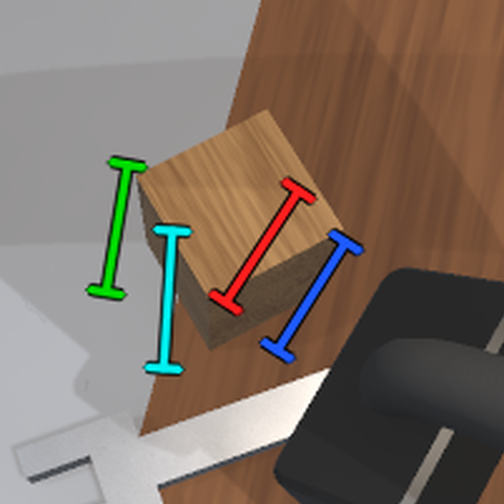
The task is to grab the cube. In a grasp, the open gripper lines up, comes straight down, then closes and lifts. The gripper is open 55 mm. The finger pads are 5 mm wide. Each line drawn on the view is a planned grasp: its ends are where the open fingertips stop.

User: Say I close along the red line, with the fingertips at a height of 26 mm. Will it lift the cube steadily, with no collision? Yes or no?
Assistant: No
